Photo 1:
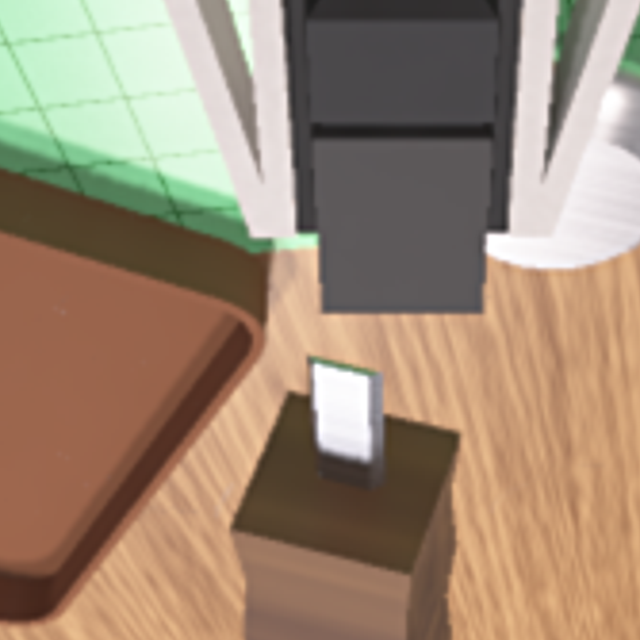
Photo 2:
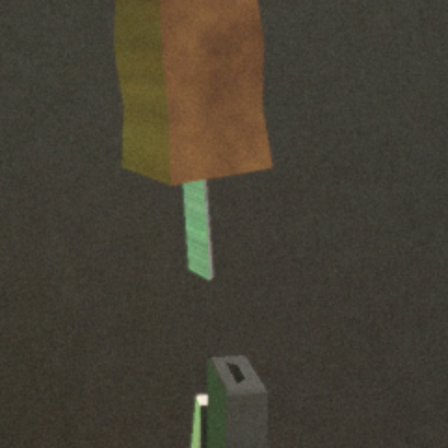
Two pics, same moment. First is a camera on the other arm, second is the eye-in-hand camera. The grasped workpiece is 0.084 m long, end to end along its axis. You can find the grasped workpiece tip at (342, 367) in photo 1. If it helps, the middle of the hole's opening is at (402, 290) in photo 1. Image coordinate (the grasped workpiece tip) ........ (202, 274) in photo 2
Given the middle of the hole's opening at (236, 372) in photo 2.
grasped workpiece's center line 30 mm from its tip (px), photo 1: (352, 593)
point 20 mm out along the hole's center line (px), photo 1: (402, 486)
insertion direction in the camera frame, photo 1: [0.00, -0.58, -0.81]
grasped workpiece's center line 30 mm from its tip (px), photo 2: (186, 38)
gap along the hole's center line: 10.9 mm
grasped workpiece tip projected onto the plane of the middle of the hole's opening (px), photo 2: (202, 360)
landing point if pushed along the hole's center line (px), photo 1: (338, 254)
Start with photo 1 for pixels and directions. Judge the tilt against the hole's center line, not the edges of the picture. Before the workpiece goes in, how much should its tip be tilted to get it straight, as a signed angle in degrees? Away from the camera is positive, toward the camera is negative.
+4°
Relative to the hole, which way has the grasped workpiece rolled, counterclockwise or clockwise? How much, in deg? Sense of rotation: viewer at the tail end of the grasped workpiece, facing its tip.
counterclockwise, 17°
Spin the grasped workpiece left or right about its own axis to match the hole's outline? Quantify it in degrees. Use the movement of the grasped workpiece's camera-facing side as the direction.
right, 17°
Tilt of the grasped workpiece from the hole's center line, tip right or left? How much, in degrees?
0°
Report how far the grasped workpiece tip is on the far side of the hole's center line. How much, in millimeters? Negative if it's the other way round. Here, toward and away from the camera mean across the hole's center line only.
3.4
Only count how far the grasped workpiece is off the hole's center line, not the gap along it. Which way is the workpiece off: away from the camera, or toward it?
away
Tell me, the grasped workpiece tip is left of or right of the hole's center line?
left
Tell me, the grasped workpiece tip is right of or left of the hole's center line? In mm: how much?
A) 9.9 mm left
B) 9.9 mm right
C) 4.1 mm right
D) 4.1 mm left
D
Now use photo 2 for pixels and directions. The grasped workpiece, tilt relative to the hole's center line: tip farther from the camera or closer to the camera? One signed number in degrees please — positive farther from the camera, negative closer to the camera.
1
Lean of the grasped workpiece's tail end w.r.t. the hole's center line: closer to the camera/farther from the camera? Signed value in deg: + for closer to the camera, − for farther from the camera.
1
